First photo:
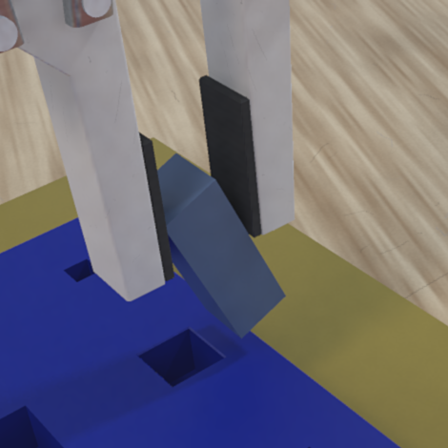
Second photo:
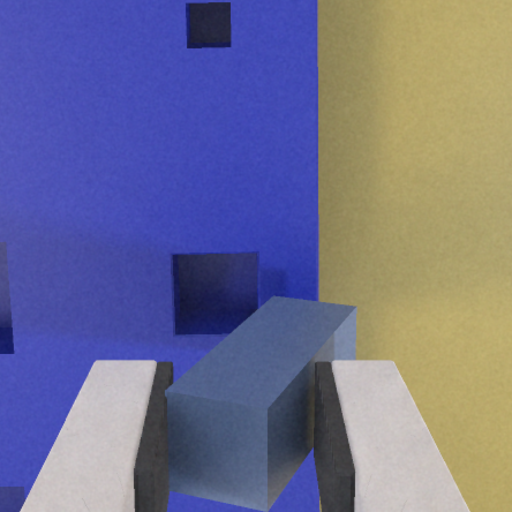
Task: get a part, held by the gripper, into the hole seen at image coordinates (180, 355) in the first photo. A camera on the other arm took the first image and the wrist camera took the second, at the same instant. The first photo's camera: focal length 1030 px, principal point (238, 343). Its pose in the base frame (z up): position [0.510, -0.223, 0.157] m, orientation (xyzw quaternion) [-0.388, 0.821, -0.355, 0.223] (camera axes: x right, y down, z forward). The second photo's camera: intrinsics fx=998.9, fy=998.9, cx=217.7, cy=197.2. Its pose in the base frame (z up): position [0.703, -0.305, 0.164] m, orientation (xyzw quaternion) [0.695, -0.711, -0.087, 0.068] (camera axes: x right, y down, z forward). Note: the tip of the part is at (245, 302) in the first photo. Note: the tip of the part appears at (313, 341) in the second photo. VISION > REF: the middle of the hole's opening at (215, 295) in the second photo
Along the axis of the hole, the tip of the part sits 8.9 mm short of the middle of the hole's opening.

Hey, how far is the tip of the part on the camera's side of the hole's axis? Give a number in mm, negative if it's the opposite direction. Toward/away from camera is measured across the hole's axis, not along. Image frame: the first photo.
-3.5

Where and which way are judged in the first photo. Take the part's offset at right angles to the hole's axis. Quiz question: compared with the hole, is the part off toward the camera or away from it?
Away from it

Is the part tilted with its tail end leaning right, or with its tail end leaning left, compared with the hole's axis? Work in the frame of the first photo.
Left

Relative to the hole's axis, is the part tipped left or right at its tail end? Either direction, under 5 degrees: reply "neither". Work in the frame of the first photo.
Left
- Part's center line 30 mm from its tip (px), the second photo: (236, 428)
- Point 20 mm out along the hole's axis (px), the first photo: (167, 279)

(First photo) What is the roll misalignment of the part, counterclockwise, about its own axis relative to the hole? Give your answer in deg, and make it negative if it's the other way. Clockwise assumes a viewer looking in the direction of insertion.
-1
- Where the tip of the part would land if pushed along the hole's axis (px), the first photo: (248, 335)
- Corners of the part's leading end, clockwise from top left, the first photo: (205, 309), (248, 268), (286, 295), (241, 338)
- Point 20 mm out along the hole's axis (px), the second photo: (212, 341)
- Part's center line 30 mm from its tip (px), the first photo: (184, 211)

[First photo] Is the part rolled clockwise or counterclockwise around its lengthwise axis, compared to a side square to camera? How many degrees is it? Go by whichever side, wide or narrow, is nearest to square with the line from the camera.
Counterclockwise, 14 degrees

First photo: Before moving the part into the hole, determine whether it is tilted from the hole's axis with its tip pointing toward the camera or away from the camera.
Away
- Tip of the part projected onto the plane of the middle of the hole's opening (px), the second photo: (309, 321)
